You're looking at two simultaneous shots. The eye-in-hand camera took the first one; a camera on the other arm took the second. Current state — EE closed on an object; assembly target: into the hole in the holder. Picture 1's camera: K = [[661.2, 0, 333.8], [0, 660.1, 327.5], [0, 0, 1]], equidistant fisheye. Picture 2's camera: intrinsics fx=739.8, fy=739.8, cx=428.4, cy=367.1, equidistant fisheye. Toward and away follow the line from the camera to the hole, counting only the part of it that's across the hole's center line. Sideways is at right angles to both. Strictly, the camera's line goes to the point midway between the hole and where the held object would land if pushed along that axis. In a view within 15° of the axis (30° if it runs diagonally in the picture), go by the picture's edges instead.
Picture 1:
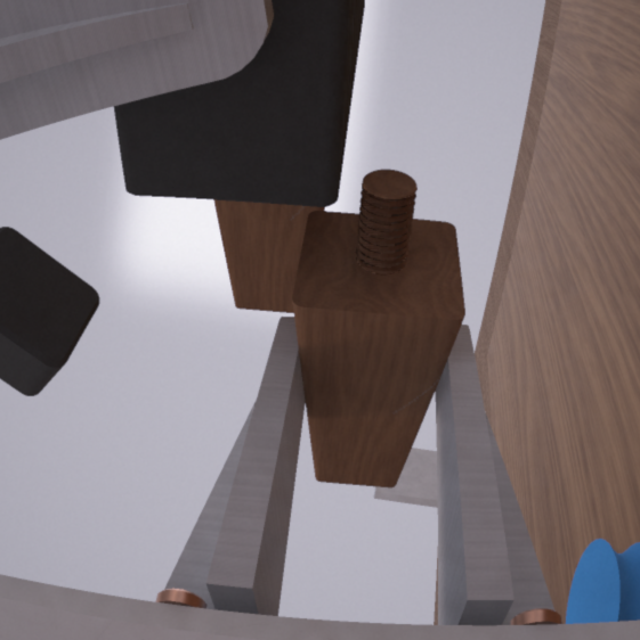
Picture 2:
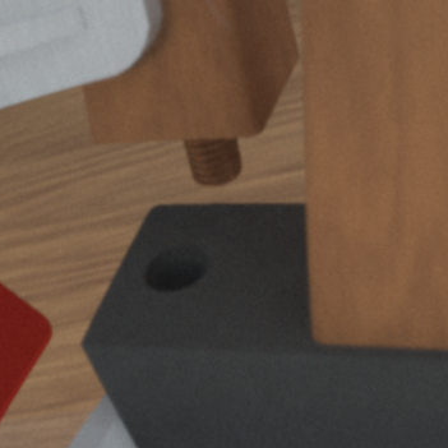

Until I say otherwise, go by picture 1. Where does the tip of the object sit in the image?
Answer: x=389, y=181
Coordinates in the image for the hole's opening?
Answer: x=239, y=168
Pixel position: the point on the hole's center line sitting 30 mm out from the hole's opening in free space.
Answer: x=247, y=322
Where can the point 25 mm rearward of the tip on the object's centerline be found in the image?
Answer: x=374, y=314
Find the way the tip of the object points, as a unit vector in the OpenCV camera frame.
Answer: [0.05, -0.73, -0.69]
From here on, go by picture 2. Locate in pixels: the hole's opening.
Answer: x=176, y=267
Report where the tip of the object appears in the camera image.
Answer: x=218, y=173
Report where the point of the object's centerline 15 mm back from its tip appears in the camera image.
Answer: x=198, y=86
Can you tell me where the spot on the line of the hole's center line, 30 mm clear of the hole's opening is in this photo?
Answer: x=113, y=62
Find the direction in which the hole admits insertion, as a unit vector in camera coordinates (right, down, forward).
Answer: [0.02, 0.65, 0.76]
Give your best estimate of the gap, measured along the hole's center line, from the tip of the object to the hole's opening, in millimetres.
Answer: 0.2
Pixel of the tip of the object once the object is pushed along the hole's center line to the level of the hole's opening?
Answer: x=218, y=174
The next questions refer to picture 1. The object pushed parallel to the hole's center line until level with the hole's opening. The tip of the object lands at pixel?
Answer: x=390, y=181
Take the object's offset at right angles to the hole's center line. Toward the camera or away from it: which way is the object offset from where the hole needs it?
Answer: Toward
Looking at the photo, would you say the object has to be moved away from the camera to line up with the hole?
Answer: Yes
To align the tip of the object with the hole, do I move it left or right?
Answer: Left
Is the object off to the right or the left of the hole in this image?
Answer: The right
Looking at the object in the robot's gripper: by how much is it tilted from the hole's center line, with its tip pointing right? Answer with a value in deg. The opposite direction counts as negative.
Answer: 0
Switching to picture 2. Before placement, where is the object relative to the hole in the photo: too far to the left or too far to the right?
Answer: It's too far to the right.
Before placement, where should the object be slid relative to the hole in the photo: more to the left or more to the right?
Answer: It should be slid more to the left.
